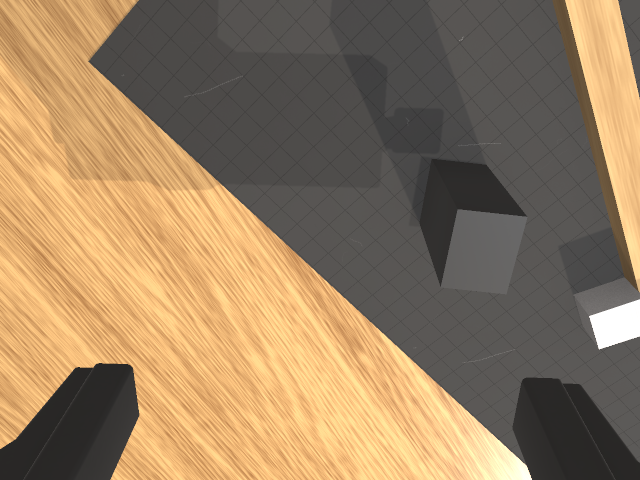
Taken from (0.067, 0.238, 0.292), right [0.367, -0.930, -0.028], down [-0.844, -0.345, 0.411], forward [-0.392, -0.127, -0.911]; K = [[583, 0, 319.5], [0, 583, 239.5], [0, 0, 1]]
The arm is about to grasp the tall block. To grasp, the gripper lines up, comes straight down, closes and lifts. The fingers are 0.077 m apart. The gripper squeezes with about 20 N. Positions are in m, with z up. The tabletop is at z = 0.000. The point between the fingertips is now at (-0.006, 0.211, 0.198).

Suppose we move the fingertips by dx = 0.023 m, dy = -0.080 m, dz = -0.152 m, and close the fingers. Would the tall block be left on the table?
Yes.

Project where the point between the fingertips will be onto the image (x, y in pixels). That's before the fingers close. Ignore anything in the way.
(518, 190)

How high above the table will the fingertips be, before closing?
0.046 m

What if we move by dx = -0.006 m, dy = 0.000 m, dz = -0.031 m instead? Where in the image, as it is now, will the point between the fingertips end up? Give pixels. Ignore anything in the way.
(319, 334)

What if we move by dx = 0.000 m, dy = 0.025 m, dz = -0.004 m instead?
(209, 346)

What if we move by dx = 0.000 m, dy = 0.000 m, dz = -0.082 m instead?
(330, 234)

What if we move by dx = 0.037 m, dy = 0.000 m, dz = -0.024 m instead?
(390, 199)

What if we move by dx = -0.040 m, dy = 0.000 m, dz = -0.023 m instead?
(271, 451)

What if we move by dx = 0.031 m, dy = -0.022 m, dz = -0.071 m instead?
(438, 185)
